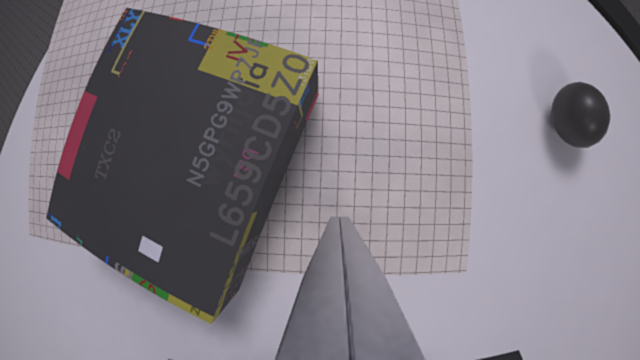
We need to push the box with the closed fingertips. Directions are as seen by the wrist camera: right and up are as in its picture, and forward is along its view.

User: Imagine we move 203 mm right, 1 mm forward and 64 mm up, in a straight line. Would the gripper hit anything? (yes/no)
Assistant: yes

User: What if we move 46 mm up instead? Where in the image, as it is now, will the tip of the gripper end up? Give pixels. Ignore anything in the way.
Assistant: (339, 139)

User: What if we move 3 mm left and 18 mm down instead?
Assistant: (333, 254)

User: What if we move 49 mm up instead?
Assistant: (339, 133)

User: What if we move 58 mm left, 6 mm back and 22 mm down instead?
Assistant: (234, 260)

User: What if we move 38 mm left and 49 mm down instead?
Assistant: (272, 303)
